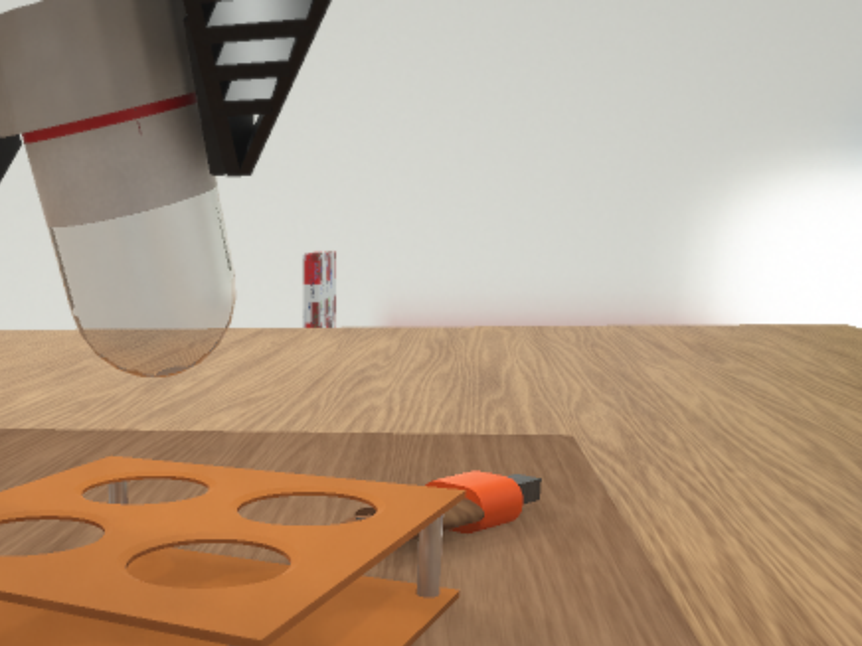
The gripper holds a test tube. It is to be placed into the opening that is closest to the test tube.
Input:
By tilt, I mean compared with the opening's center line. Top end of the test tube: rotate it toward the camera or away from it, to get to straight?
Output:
Away
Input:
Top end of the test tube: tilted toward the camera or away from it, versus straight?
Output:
Toward
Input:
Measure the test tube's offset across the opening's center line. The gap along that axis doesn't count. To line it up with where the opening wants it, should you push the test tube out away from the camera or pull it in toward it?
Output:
Push out
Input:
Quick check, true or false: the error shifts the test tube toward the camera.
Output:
True
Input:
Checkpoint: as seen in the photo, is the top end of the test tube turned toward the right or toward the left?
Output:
left
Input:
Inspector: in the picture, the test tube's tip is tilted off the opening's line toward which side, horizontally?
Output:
Right
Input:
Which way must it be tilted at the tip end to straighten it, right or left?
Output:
left
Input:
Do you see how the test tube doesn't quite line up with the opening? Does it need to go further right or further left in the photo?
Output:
It needs to go further right.
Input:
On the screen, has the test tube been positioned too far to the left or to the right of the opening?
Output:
It has been positioned too far to the left.
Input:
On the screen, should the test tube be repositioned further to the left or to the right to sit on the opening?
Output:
It should be repositioned further to the right.
